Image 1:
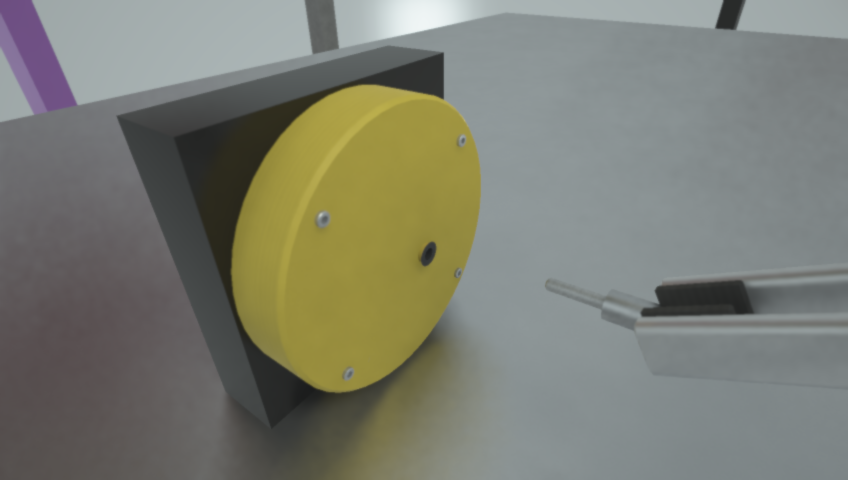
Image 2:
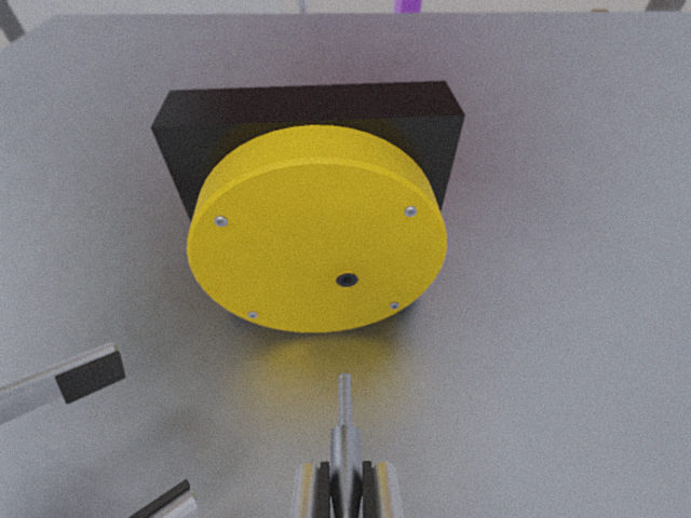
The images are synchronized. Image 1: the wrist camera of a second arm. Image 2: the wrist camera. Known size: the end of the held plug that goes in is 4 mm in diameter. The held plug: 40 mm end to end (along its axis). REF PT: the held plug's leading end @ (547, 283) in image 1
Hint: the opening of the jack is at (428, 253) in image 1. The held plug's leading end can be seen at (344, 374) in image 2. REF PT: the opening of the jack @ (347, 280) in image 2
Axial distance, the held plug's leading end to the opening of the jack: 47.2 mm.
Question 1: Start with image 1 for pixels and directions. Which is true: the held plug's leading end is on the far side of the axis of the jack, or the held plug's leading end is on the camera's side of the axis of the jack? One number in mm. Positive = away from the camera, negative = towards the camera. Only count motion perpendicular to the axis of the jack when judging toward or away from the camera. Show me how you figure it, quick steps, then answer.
Image 1: tip at (547, 283), jack at (428, 253)
Image 2: tip at (344, 374), jack at (347, 280)
Let g be the gap along the axis, d the offset away from image 1's camera, and s the offset downward in image 1
s ≈ -5.3 mm
In image 1 it looks 36.1 mm out along the axis: 0.87 g + 0.49 d + 0.01 s = 36.1
In image 2 it looks -3.8 mm across the axis (right is positive): 0.72 d - 0.69 s = -3.8
Solving: g = 47.4 mm, d = -10.4 mm
Answer: -10.4
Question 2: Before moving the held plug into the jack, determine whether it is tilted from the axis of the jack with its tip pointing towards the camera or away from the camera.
Away
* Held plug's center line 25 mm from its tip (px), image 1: (633, 313)
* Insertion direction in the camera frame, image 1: [-0.80, -0.31, 0.51]
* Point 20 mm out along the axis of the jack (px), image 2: (351, 320)
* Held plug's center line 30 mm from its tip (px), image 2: (346, 477)
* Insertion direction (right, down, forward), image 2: [-0.08, -0.75, 0.66]
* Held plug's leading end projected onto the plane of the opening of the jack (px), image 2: (336, 264)
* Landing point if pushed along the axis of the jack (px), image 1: (420, 235)
